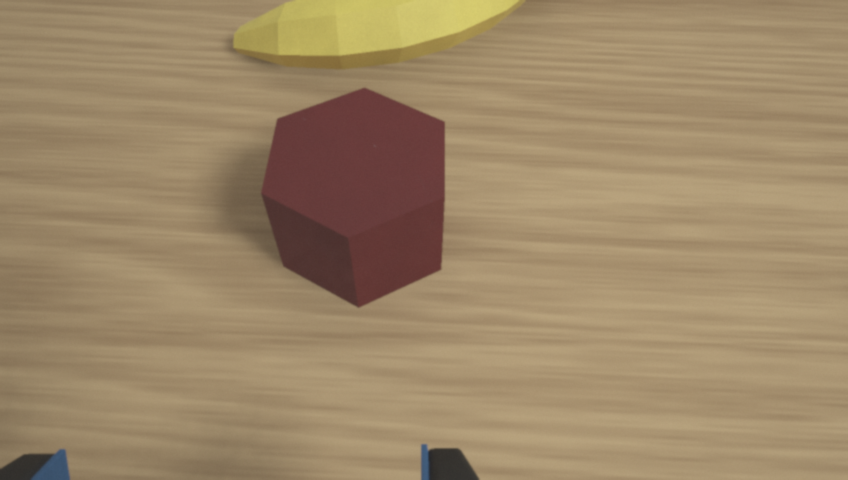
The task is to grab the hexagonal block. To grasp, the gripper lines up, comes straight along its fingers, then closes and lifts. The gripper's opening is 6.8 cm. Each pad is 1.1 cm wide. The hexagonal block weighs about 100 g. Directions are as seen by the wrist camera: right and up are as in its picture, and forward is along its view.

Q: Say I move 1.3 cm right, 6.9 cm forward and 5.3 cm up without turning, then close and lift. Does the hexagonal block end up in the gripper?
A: No
